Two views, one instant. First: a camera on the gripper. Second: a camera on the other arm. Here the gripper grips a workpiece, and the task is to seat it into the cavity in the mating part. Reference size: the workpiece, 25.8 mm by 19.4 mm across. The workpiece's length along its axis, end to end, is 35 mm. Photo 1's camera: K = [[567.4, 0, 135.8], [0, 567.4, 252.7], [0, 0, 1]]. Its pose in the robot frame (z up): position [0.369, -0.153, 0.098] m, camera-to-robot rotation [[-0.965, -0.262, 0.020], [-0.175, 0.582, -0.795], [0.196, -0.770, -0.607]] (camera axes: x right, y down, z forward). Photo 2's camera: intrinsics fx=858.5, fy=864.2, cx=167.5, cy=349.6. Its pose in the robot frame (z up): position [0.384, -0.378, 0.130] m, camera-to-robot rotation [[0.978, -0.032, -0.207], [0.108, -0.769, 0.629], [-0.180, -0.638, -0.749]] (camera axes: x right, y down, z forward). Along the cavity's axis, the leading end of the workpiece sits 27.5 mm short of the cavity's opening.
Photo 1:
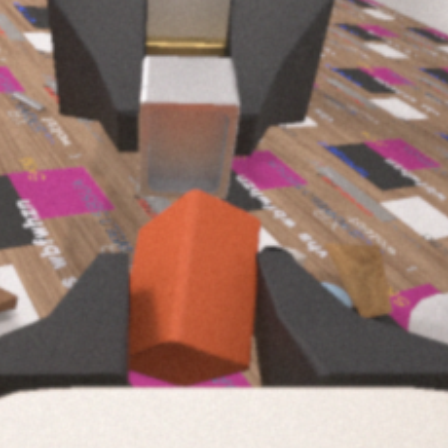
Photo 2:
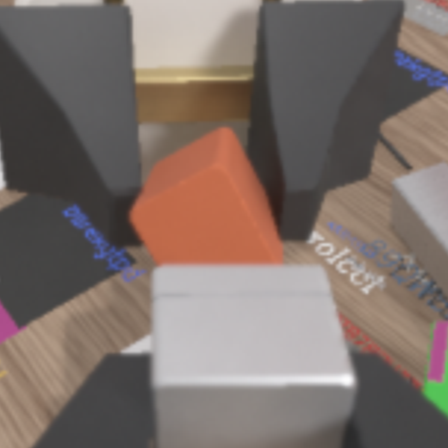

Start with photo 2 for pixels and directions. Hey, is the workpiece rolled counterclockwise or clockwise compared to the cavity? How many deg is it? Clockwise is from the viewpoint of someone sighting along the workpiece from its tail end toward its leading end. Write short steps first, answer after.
Across its leading end, its midline runs from [161, 273] to [256, 225]
Matched to the cavity, that would run from [154, 247] to [262, 252]
So it's rolled about 31° clockwise
So: Clockwise, 31°

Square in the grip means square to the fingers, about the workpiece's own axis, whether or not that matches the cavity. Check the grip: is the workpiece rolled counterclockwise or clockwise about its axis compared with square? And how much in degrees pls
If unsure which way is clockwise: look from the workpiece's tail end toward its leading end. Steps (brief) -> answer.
Across its leading end, its midline runs from [161, 273] to [256, 225]
Square in the fingers, that would run from [154, 248] to [262, 250]
So it's rolled about 29° clockwise
So: Clockwise, 29°

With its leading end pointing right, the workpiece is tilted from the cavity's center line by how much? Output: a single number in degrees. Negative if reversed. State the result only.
-5

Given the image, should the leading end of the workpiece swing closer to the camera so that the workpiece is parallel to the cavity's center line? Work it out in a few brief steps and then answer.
Leading end at [208, 249]
30 mm back along its center line: [215, 204]
If it were straight, that would be at [200, 165]
The difference has a component of 36.8 px farther from the camera
At about 4.22 px/mm, that's 36.8 / 4.22 = 8.7 mm
Its tail end leans asin(8.7 / 30) = 17° that way, so its leading end points closer to the camera
So: No

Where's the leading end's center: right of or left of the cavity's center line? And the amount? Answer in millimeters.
Left, 2.5 mm

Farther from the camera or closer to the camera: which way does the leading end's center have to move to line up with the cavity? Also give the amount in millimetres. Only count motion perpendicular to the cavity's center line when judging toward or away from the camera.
Closer, 0.6 mm
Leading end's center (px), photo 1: [197, 226]
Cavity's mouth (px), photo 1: [186, 153]
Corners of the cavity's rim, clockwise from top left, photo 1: [149, 109], [230, 111], [219, 193], [147, 191]
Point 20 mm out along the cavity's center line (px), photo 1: [187, 202]
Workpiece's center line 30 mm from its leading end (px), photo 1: [181, 346]
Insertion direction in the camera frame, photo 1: [0.05, -0.71, 0.70]
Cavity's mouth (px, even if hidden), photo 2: [233, 347]
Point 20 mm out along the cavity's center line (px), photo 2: [224, 270]
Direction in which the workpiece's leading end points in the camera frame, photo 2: [-0.10, 0.42, -0.90]
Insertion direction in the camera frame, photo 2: [0.02, 0.66, -0.75]
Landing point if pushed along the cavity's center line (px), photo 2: [217, 352]
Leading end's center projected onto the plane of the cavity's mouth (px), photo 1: [194, 156]

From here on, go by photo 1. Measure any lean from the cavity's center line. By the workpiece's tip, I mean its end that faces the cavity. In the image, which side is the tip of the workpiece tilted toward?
Right
